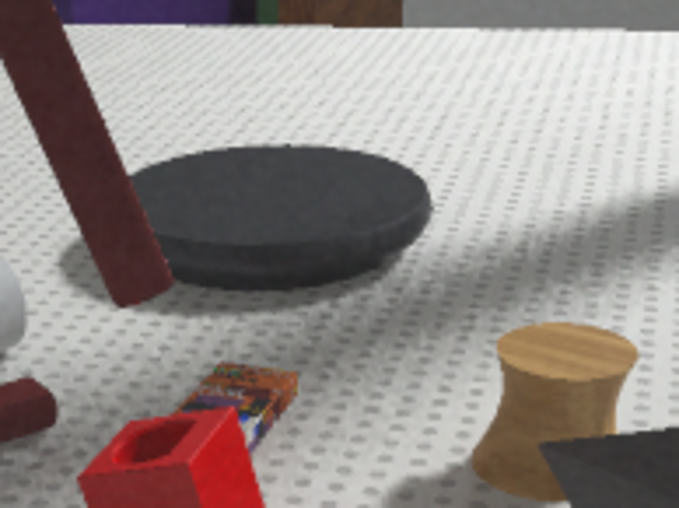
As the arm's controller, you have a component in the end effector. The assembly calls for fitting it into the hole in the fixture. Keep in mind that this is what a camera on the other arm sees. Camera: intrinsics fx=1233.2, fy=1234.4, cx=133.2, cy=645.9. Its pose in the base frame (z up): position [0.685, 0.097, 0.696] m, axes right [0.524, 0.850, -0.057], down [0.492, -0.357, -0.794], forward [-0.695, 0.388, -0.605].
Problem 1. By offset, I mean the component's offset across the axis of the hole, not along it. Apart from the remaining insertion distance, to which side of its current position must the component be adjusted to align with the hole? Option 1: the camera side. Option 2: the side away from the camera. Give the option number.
1
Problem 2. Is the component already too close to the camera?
No
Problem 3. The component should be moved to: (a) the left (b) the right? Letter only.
a
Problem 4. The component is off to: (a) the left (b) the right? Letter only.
b
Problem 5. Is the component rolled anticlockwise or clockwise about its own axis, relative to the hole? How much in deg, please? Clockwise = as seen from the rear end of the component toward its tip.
29° anticlockwise
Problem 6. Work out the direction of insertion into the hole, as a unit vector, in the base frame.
[0.24, 0.16, -0.96]
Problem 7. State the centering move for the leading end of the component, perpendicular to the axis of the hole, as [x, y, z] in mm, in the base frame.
[1.0, -10.5, -1.5]
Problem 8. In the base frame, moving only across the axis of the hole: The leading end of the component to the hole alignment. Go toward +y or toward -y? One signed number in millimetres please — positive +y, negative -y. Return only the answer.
-10.5
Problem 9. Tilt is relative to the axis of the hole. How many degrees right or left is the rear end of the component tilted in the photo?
6° left.
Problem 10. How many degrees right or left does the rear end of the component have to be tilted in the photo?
6° right.
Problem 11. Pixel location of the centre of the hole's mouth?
(156,440)
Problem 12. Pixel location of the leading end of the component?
(152,290)
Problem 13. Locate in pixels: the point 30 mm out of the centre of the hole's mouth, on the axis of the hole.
(111,308)
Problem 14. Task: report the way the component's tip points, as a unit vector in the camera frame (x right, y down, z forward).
[0.42, 0.81, 0.41]
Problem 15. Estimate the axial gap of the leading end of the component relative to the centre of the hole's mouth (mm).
29.3
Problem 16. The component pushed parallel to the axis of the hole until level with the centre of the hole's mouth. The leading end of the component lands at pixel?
(193,418)
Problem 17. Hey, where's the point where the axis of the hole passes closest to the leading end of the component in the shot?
(112,311)
